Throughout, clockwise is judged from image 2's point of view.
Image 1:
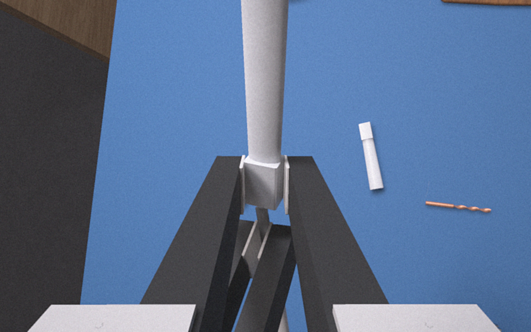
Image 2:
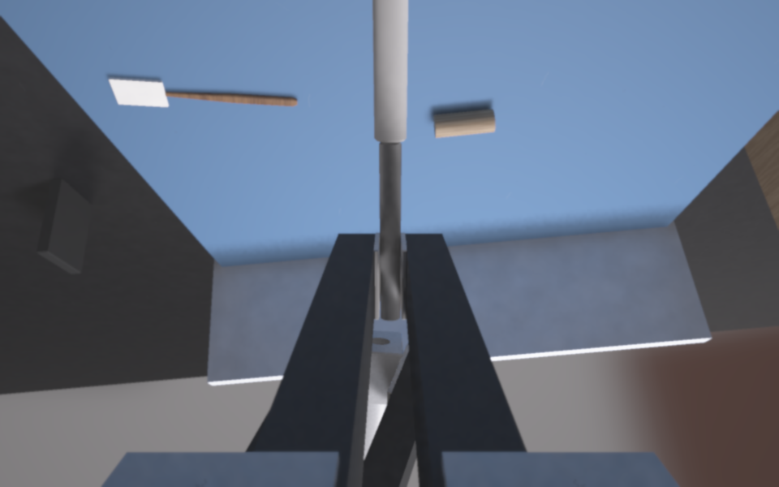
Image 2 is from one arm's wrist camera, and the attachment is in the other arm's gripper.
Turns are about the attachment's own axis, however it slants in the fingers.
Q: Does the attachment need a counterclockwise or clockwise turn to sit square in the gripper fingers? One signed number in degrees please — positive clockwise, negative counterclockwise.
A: 21.3
